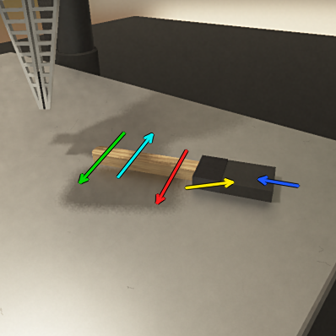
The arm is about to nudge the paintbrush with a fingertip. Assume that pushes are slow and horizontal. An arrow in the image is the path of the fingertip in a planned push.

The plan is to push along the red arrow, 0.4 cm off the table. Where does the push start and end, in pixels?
From (186, 150) to (157, 202)

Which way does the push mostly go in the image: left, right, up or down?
down

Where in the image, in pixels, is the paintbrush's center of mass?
(192, 170)

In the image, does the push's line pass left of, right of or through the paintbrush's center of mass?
Left of it

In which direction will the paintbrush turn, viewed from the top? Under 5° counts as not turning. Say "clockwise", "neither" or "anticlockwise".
anticlockwise
